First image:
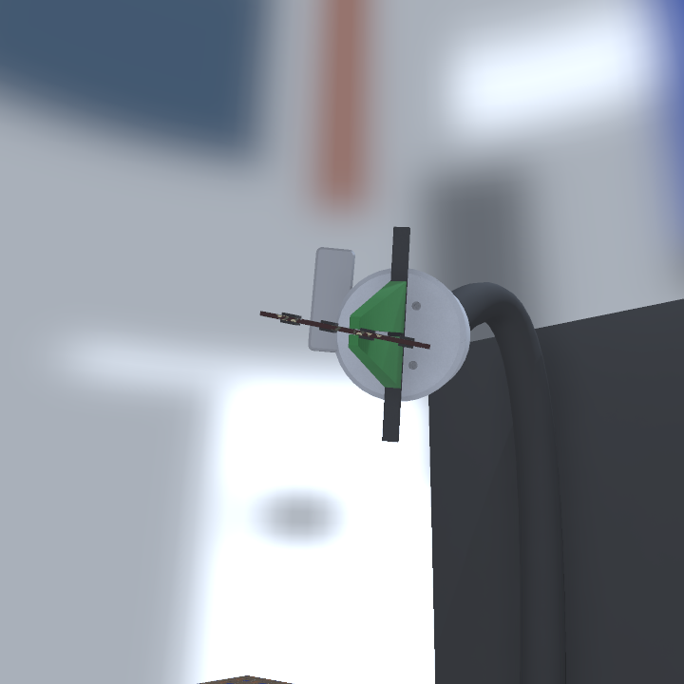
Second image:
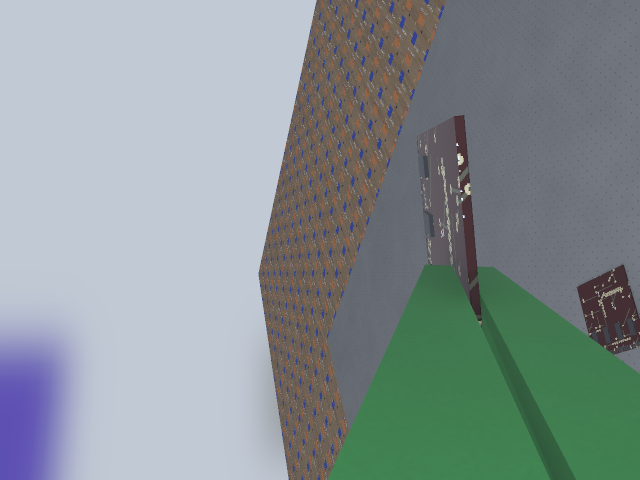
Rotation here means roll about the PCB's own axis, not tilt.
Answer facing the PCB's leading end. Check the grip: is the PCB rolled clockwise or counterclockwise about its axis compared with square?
clockwise

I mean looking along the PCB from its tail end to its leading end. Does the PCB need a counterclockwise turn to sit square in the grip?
no

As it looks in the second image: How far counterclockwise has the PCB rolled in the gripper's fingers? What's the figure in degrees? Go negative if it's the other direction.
+8

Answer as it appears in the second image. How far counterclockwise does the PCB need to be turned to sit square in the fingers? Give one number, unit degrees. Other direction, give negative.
-8
